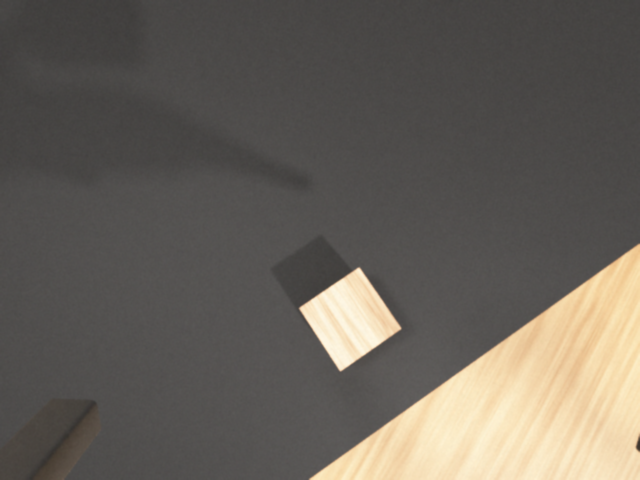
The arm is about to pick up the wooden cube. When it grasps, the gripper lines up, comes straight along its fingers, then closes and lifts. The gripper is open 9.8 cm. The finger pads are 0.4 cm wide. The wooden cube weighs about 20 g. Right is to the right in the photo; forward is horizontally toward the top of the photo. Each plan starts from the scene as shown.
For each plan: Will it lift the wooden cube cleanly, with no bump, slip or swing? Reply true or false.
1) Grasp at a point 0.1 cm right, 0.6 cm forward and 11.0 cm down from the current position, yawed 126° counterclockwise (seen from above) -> true
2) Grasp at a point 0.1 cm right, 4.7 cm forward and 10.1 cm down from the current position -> false
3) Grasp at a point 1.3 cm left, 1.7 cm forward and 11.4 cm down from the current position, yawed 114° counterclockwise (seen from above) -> true
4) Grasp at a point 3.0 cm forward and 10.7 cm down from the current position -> false
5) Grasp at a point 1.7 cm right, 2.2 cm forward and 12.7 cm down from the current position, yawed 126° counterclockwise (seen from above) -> true
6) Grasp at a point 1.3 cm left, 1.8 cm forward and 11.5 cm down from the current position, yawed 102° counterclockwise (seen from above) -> true
